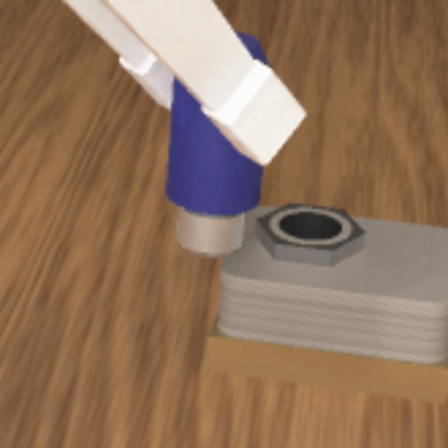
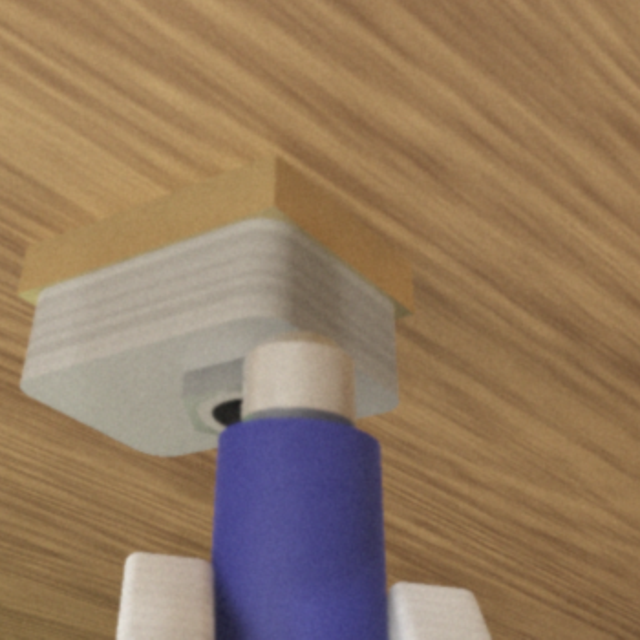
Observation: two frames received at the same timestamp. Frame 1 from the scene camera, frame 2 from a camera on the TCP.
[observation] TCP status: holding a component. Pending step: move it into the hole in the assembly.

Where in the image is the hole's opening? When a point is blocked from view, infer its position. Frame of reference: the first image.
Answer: (310, 226)
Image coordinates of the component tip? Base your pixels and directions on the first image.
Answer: (208, 248)
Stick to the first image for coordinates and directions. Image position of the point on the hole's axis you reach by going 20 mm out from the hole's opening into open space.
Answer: (317, 153)
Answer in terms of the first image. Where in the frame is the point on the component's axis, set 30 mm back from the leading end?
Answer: (218, 131)
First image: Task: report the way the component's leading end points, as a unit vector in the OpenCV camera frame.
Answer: [-0.08, 0.80, 0.59]
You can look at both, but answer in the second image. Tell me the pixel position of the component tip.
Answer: (299, 346)
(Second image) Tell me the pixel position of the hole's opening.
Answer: (259, 416)
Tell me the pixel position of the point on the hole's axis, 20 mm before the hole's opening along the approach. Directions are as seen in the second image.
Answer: (254, 545)
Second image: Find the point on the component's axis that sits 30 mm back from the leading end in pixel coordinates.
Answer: (297, 573)
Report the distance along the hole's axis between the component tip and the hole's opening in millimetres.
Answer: 0.5 mm
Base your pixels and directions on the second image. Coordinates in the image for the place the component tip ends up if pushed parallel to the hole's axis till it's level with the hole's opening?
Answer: (299, 342)
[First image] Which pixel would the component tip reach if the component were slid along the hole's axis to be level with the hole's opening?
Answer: (208, 250)
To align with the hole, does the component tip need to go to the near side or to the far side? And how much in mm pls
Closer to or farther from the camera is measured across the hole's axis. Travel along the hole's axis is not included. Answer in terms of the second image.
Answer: Far side, 30.6 mm
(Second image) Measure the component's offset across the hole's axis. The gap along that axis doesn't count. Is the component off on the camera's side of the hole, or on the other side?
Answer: the camera's side
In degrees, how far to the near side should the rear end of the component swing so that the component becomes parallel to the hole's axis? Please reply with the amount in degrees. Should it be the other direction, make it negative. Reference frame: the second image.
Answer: 3
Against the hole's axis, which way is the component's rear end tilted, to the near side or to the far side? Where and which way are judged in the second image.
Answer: Far side
